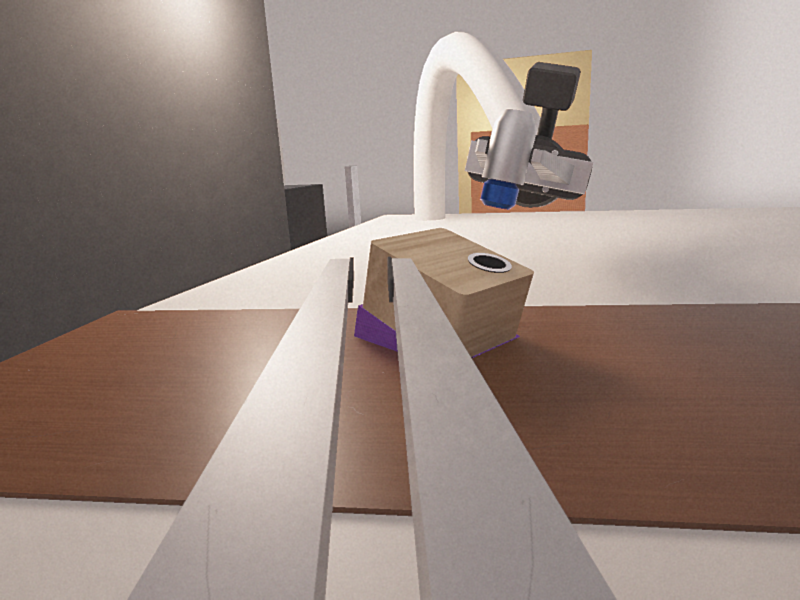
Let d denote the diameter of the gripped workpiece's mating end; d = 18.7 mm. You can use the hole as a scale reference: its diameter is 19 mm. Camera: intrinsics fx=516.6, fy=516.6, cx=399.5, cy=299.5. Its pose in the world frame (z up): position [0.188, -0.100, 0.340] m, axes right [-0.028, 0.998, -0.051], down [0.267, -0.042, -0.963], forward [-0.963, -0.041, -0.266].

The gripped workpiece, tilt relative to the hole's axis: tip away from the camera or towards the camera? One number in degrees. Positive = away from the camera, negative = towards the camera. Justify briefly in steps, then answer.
If it were straight, the gripped workpiece would be seen about 75° from end-on
It's seen about 88° from end-on
Its tail end leans 88 - 75 = 13° away from the camera, so its tip points towards the camera
Final answer: -13
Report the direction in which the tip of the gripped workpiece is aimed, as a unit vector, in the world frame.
[0.03, -0.24, -0.97]
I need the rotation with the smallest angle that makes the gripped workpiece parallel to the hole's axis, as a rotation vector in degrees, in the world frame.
[2, 13, -3]
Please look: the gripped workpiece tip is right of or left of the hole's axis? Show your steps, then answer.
Tip at [496, 207], hole at [489, 261]
Gap along the axis ≈ 31.2 mm
Pushed straight in, it lands at [483, 260]
Its miss has a component of 6.2 px left
Scale that way ≈ 1.8 px/mm
Offset = 6.2 / 1.8 = 3.4 mm
Final answer: Left
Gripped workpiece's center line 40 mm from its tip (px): [514, 130]
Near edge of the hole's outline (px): [488, 268]
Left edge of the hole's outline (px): [473, 258]
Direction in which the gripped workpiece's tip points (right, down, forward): [-0.19, 0.95, 0.24]
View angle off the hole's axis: 69°
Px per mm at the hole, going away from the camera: 0.7
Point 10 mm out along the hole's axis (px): [493, 245]
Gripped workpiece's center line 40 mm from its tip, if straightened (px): [514, 130]
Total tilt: 14°
